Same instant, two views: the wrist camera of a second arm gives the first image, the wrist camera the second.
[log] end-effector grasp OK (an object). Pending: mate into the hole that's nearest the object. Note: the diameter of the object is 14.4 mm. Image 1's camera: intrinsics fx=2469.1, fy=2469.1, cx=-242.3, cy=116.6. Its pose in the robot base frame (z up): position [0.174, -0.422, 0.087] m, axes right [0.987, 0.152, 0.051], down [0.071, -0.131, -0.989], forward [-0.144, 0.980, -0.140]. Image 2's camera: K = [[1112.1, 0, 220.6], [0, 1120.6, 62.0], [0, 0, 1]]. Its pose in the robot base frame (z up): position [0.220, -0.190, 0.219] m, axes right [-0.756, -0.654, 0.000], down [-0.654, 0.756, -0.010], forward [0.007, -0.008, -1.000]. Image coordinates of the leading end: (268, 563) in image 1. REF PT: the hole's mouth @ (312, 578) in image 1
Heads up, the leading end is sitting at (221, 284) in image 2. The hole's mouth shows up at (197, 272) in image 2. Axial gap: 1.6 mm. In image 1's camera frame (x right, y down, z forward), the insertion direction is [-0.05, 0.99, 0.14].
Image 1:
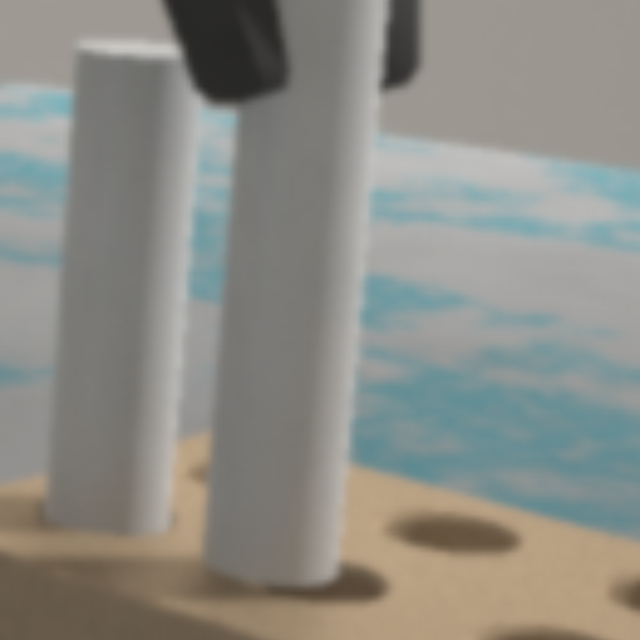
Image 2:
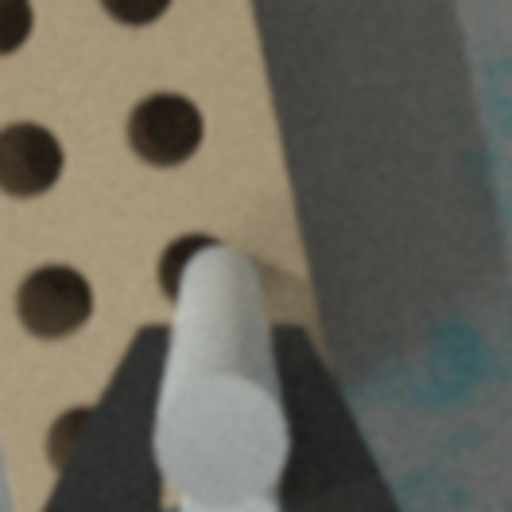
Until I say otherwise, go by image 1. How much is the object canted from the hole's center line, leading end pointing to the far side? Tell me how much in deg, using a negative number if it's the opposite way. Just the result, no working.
0
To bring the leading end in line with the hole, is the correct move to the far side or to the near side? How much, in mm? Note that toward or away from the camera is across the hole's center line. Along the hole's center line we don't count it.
1.8 mm to the far side
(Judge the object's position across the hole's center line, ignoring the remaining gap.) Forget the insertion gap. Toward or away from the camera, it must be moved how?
Away from the camera
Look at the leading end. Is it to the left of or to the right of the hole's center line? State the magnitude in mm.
4.7 mm left
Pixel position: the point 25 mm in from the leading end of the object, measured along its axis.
(287, 336)
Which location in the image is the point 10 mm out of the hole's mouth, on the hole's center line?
(320, 488)
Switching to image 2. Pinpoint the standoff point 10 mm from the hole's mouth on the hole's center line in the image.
(196, 281)
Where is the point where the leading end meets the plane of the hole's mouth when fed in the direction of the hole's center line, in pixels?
(221, 283)
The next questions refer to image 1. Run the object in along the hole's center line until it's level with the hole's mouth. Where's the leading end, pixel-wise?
(267, 577)
